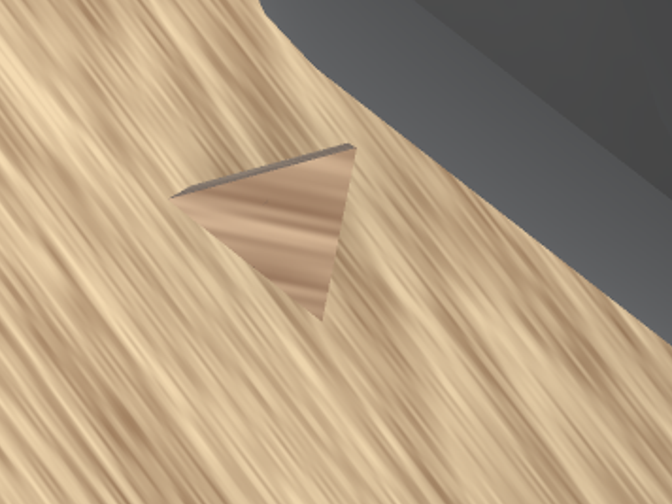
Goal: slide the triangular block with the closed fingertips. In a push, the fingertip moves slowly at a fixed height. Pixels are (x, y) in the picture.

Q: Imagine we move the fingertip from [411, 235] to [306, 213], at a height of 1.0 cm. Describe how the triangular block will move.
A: It slides along with almost no turn.
